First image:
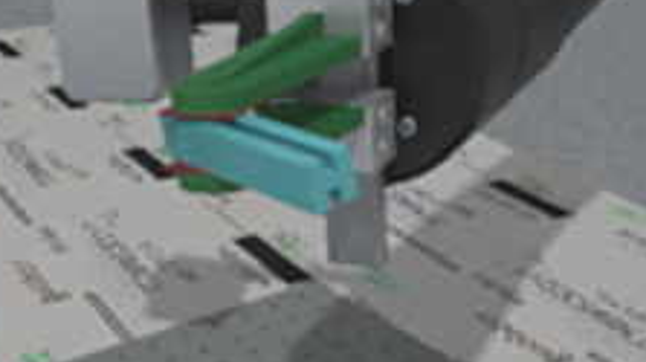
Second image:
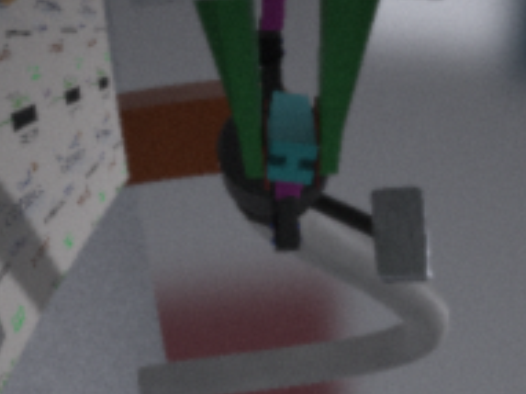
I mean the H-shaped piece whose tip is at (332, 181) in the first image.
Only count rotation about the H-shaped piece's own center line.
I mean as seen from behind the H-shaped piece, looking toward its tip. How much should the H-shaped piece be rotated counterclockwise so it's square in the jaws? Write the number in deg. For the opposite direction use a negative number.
10
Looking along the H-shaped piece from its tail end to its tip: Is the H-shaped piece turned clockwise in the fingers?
Yes
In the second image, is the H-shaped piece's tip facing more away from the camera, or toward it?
Away
